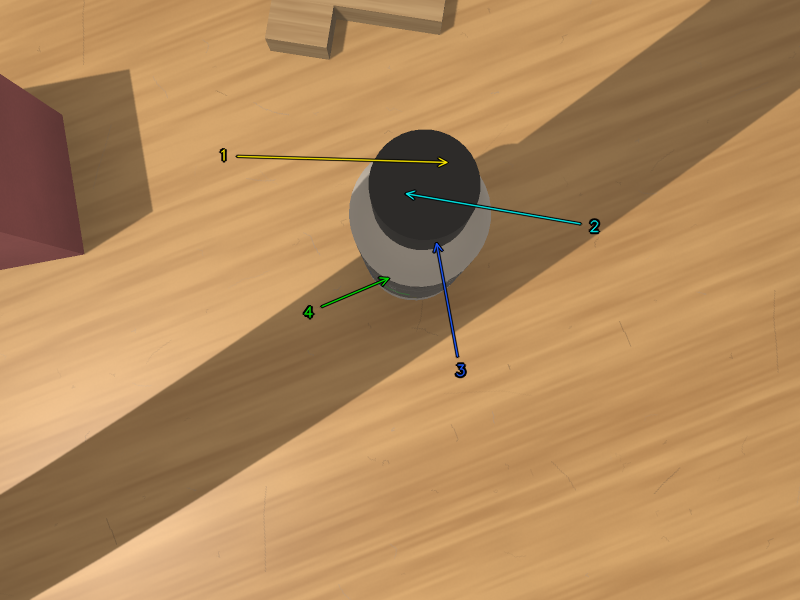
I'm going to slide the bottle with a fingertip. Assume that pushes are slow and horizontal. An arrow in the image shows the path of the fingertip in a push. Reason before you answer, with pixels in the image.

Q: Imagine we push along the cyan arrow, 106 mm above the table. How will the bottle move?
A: Center of mass: (417, 230)
Path: (580, 223) to (406, 193)
The push is 106 mm up, and the edge of the base is 22 mm past the center of mass.
Tipping takes table friction over about 0.2, and most tables have more.
Answer: It starts to tip over.
